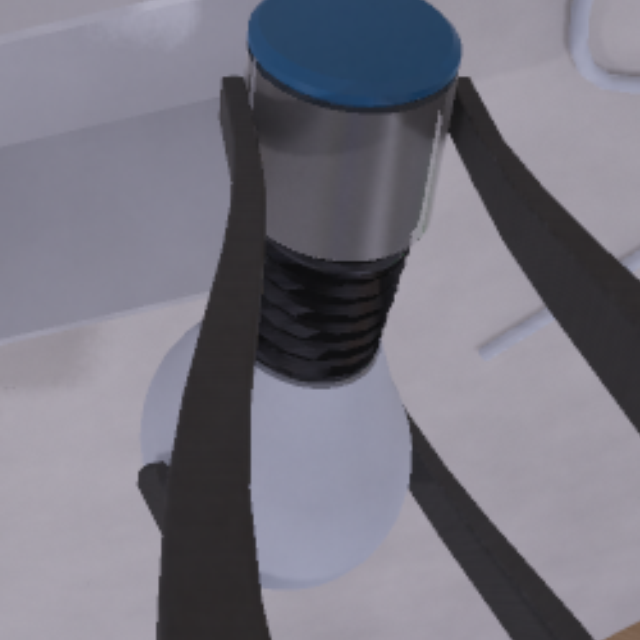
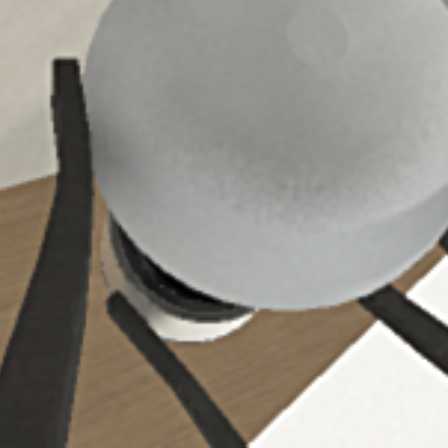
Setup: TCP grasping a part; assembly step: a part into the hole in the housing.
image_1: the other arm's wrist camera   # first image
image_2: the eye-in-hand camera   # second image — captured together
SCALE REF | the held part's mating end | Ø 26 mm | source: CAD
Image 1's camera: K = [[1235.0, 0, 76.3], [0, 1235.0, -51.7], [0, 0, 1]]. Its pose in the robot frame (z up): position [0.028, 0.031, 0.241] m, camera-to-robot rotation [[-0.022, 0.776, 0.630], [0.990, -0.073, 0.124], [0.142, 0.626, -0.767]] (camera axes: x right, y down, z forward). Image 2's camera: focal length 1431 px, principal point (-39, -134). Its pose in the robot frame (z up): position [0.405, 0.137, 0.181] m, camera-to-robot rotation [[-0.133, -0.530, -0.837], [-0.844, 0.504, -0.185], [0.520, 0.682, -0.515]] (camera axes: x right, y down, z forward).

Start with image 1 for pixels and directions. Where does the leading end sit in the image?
(332, 209)
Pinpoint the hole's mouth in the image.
(332, 194)
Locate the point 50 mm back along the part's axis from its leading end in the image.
(278, 419)
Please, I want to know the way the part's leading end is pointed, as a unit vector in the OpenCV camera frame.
[0.08, -0.85, -0.51]
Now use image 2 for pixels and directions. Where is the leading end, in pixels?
(205, 223)
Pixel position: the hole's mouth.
(202, 225)
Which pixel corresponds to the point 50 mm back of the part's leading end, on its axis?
(265, 122)
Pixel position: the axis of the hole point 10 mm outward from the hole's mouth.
(210, 213)
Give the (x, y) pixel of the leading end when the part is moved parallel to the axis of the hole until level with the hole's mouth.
(203, 226)
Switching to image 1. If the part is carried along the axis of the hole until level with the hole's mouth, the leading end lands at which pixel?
(333, 195)
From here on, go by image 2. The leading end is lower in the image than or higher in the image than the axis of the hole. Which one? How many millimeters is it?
lower, 0.3 mm
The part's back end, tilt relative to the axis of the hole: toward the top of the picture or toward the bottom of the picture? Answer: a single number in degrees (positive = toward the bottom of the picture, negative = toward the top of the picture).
-4
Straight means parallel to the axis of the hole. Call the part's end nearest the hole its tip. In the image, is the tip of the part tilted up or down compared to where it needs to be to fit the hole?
down
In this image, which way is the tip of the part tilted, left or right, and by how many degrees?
Left, 3 degrees
